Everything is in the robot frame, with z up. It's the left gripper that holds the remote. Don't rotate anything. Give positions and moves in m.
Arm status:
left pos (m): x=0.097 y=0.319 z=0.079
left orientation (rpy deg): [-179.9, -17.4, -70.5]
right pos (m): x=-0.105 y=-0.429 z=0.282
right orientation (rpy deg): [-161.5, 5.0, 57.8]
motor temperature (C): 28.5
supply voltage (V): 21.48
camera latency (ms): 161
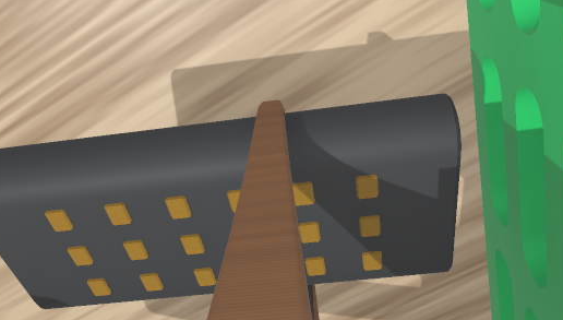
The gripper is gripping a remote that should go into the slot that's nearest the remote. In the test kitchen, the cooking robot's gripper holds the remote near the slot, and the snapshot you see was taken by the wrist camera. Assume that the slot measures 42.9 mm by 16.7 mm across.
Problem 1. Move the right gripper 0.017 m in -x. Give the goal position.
x=-0.122 y=-0.429 z=0.282

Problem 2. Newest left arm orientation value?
[-179.9, -17.4, -70.5]
